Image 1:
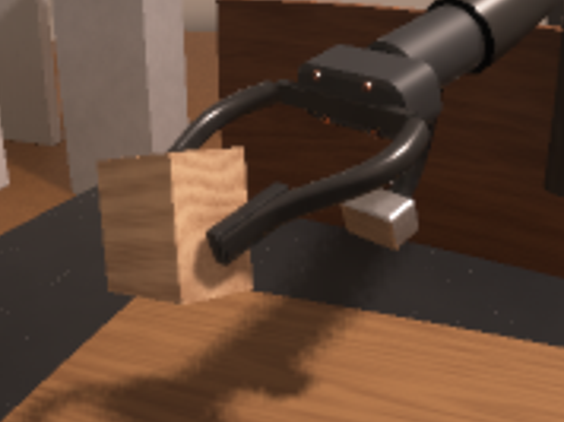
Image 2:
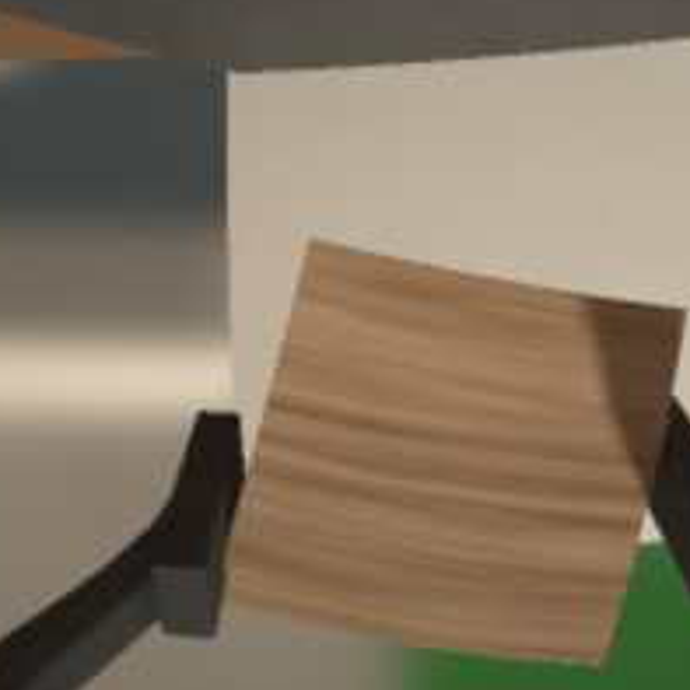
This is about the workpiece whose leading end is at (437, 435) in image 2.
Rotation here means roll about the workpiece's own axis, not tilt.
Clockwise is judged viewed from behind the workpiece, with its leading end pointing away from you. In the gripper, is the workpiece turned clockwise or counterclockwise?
Clockwise
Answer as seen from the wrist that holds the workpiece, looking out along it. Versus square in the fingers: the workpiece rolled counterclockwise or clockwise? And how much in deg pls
Clockwise, 14.9 deg
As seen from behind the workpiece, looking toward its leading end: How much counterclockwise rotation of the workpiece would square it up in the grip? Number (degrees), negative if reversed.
+14.9
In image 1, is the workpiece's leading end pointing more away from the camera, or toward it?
Toward
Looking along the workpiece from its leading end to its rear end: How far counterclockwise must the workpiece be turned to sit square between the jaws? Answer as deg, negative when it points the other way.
-14.9
